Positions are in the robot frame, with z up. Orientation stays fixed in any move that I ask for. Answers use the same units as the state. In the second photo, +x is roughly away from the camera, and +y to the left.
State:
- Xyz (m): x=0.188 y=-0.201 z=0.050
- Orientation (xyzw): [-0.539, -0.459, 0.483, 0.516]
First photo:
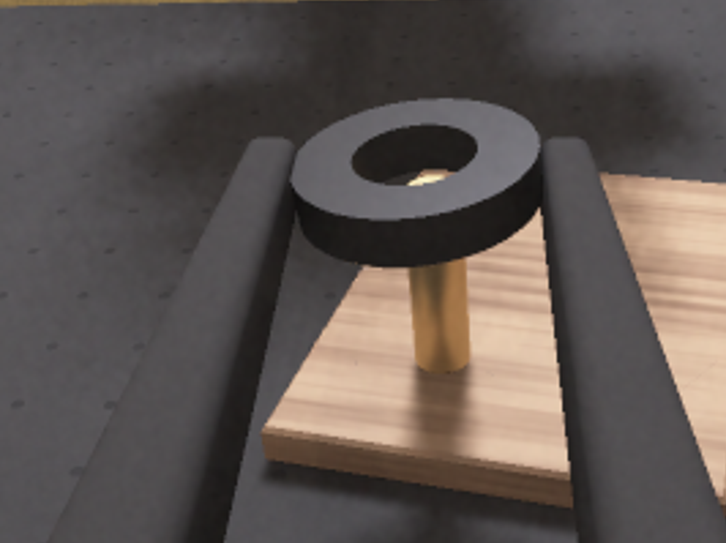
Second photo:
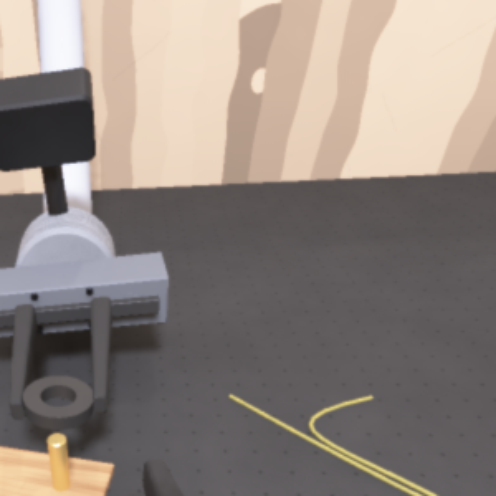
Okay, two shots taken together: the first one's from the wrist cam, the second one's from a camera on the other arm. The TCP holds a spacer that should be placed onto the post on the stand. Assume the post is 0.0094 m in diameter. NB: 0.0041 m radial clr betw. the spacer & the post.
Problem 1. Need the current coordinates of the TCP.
x=0.188 y=-0.201 z=0.050
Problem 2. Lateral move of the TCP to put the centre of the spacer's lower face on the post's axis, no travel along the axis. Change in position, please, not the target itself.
x=-0.015 y=0.003 z=0.000
